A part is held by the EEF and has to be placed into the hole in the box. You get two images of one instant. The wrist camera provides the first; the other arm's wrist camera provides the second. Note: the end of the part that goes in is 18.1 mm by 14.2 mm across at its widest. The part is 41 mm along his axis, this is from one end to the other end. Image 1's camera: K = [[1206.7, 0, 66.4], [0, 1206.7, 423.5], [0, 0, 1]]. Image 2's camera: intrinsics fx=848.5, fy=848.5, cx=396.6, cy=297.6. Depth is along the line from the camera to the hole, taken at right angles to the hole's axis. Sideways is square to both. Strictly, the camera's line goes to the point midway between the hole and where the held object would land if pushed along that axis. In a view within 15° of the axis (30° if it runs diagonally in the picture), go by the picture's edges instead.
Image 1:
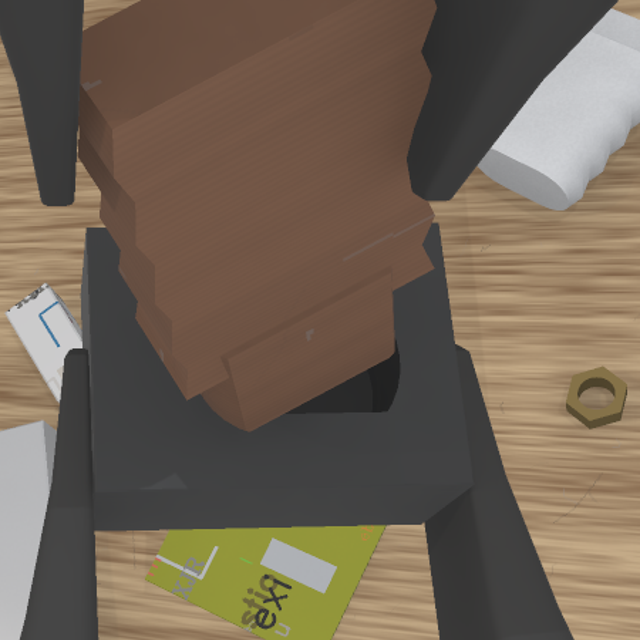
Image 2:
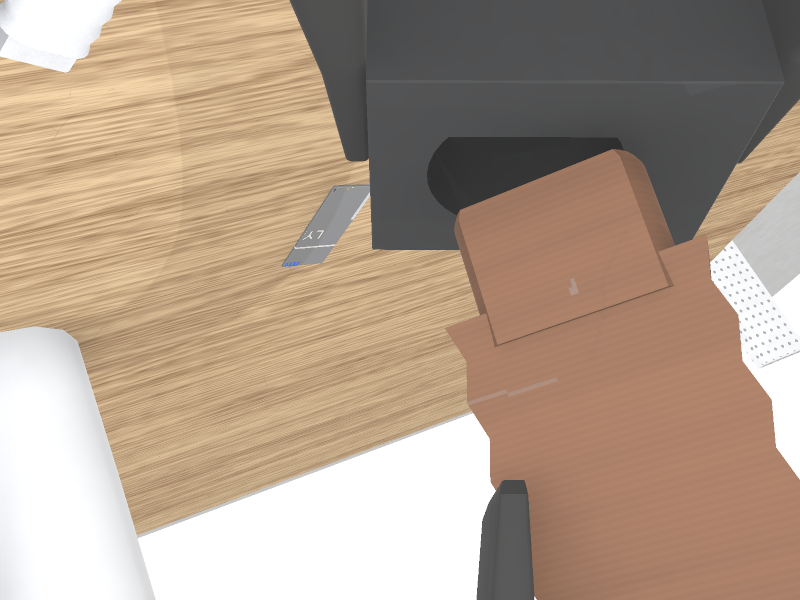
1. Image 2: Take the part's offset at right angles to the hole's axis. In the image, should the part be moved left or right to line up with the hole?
Left

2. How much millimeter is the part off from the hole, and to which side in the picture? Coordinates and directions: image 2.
2 mm to the right

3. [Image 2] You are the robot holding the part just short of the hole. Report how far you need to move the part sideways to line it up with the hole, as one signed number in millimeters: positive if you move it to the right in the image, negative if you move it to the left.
-2 mm

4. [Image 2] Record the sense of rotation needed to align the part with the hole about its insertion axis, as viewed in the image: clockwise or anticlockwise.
clockwise

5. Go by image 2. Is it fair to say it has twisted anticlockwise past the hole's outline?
Yes

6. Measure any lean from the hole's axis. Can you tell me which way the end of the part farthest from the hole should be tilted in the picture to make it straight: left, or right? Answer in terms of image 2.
Left

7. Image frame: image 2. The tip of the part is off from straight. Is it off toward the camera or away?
toward

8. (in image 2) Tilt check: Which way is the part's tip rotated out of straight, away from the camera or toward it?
The tip is rotated 16° toward the camera.
